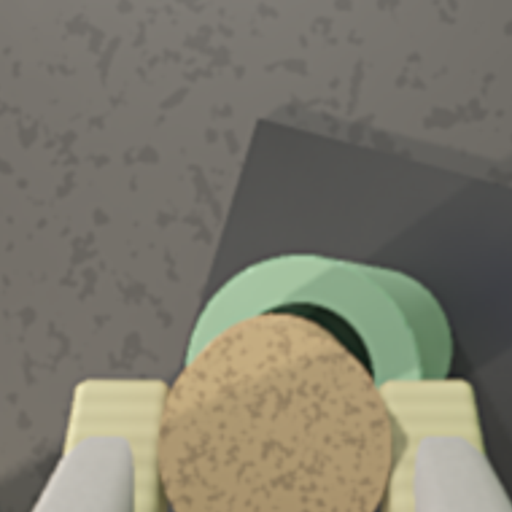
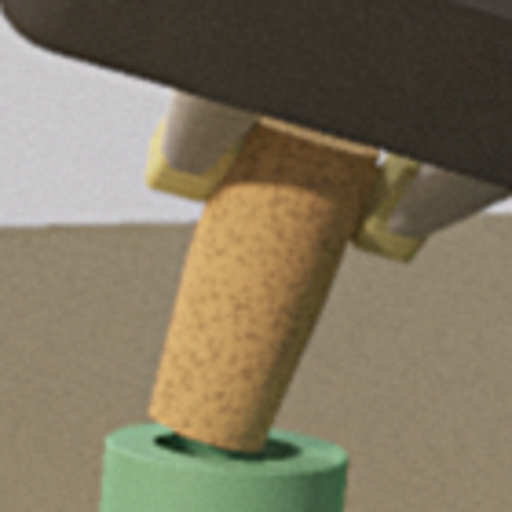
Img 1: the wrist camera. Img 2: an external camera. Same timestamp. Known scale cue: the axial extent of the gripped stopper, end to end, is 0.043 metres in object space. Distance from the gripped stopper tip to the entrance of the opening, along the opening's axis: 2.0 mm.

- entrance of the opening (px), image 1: (300, 377)
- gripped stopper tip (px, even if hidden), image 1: (274, 375)
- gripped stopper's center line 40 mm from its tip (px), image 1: (274, 437)
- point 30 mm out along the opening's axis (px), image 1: (241, 403)
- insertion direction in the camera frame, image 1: [0.23, 0.16, 0.96]
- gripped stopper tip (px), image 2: (205, 430)
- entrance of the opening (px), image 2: (227, 446)
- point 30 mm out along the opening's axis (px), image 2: (245, 228)
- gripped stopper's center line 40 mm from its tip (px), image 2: (300, 152)
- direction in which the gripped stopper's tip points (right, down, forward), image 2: [-0.29, 0.92, 0.27]
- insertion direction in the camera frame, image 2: [-0.05, 0.97, 0.25]
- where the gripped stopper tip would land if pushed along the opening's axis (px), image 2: (204, 444)
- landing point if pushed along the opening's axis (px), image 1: (278, 374)

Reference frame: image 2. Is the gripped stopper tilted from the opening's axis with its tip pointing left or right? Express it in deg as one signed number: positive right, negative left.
-13.9

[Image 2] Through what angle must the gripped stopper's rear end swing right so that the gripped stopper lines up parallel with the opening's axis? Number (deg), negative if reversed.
-13.9
